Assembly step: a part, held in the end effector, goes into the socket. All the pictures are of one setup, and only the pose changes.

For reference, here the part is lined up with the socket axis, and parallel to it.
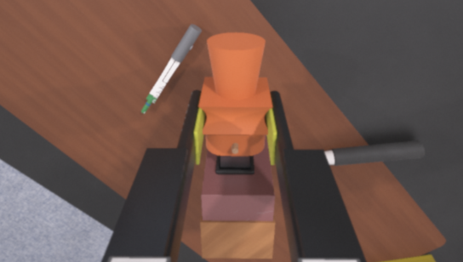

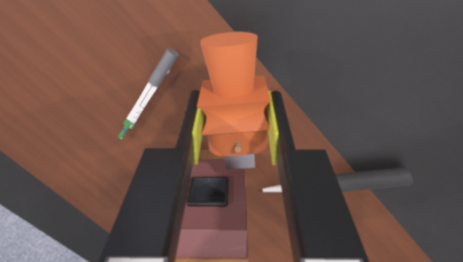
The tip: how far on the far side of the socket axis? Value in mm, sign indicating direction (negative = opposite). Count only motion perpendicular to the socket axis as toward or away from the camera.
11

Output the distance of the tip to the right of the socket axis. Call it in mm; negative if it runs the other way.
19

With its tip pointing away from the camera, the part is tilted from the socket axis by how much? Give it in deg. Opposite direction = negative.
-1

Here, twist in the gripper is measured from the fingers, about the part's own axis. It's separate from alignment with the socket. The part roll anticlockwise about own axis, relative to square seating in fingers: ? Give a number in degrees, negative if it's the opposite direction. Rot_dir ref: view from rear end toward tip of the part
1

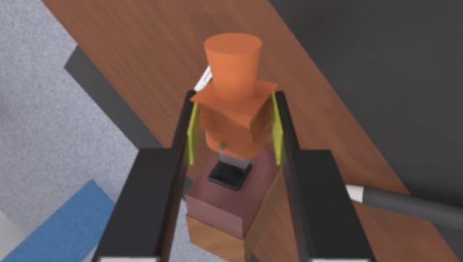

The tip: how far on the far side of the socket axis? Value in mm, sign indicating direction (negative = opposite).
-6

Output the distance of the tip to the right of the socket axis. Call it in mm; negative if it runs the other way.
6

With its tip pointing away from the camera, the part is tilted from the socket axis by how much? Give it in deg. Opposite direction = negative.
-2

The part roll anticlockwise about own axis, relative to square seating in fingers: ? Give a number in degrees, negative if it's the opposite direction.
-27

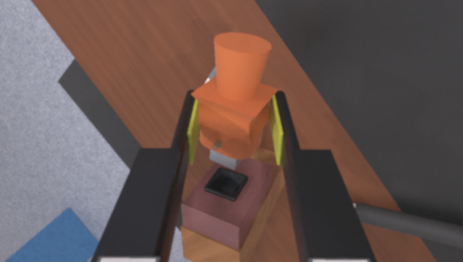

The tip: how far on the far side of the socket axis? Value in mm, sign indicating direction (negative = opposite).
-7

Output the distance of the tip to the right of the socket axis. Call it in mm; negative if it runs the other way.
1

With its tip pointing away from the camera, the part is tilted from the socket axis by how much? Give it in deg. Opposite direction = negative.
2

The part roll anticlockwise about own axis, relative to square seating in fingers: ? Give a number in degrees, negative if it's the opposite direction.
-26

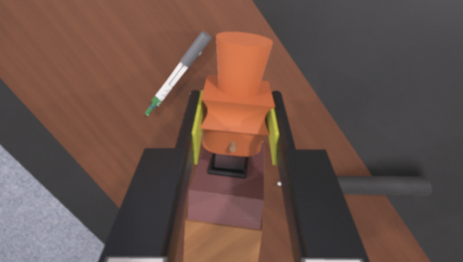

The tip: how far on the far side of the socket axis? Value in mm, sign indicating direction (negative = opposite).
0

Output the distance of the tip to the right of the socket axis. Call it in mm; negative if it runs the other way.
0

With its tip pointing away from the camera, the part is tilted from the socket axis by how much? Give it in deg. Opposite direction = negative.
3

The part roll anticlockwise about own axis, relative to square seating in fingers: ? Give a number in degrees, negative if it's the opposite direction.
0

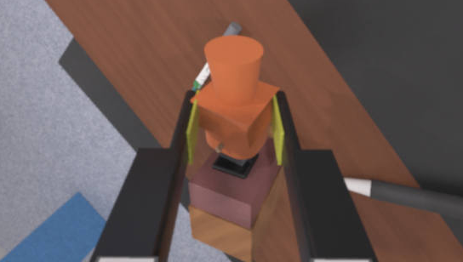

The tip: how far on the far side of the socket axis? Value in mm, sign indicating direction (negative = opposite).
2

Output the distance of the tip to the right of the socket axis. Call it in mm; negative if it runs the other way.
1

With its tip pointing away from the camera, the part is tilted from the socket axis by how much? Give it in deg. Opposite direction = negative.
8

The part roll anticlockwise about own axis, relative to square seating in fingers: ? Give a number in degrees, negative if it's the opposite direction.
-31

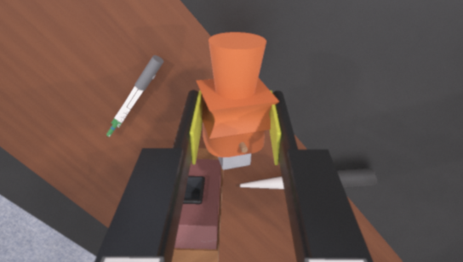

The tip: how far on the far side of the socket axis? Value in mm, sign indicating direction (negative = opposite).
-5

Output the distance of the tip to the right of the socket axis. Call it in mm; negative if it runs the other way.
29

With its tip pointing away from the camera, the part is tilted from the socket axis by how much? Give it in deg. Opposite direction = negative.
0

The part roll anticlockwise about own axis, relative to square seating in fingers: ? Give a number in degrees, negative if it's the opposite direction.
18

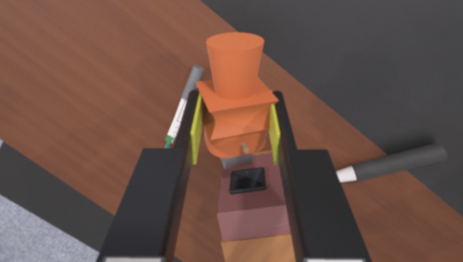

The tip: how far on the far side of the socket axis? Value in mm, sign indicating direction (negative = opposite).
-6

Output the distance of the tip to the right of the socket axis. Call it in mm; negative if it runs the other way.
-6

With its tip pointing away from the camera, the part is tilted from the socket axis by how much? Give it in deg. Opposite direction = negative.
11

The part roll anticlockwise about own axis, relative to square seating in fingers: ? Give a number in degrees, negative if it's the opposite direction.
18
